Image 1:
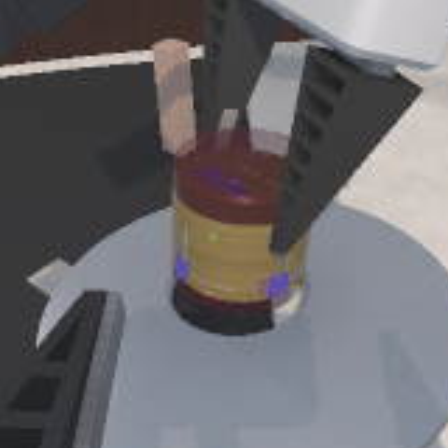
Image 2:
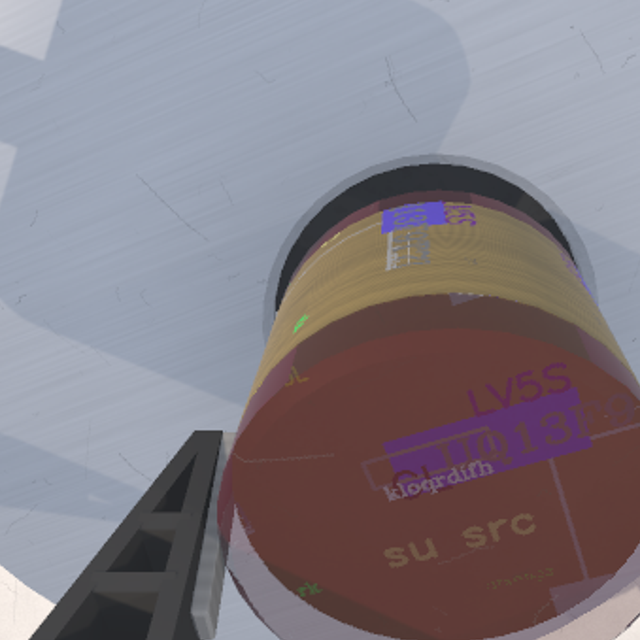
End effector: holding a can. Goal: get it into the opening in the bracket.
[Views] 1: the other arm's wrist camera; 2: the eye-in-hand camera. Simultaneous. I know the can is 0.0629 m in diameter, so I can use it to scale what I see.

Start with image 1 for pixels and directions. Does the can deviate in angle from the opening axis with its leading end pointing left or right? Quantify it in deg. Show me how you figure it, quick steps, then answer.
Leading end at [237, 272]
50 mm back along its center line: [244, 185]
If it were straight, that would be at [232, 185]
The difference has a component of 12.1 px right
At about 2.28 px/mm, that's 12.1 / 2.28 = 5.3 mm
Its back end leans asin(5.3 / 50) = 6° that way, so its leading end points left
Answer: left, 6°
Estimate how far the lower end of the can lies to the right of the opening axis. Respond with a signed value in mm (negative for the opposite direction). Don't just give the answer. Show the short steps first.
Leading end at [237, 272], opening at [237, 284]
Gap along the axis ≈ 7.6 mm
Pushed straight in, it lands at [238, 284]
Its miss has a component of 0.6 px right
Scale that way ≈ 2.05 px/mm
Offset = 0.6 / 2.05 = 0.3 mm
Answer: 0.3
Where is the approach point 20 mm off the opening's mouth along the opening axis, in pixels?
[235, 252]
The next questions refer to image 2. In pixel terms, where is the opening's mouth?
[429, 329]
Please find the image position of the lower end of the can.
[432, 343]
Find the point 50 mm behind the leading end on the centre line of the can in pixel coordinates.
[443, 490]
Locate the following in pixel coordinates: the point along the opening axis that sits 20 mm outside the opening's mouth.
[437, 364]
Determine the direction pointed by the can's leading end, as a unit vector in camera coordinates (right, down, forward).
[0.04, -0.53, 0.85]
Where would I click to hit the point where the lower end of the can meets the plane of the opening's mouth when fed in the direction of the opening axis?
[430, 331]
